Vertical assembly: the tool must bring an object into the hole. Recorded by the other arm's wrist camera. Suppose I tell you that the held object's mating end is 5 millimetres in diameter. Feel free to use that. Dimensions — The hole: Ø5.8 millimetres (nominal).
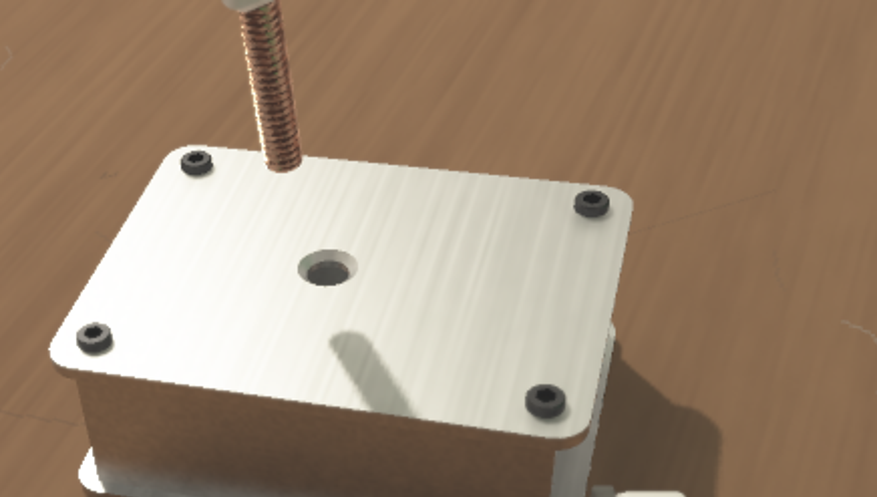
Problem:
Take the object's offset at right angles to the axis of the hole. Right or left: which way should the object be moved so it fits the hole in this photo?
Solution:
right
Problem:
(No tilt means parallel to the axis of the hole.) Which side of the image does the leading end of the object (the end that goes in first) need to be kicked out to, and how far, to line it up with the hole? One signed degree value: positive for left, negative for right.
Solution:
4°
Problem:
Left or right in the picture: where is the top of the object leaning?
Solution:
Left
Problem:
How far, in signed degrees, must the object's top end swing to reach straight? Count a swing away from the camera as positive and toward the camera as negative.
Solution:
+5°
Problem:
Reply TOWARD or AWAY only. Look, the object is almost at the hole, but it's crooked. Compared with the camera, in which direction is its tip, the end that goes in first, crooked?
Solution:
AWAY
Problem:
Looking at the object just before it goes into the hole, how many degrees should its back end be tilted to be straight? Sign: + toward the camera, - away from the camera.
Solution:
-5°
